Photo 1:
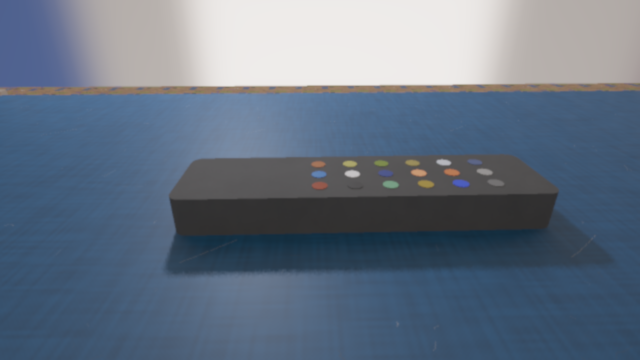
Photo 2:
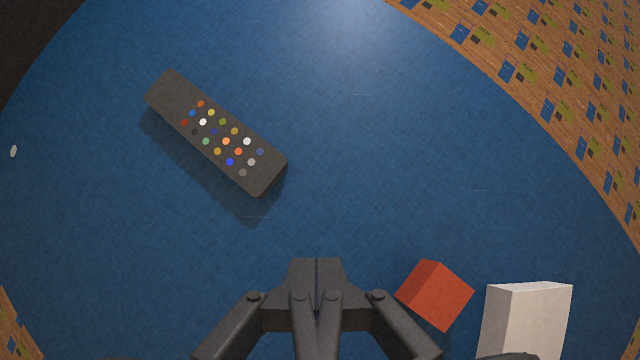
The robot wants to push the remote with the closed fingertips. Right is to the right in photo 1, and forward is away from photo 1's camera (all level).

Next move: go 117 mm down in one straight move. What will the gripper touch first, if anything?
Nothing
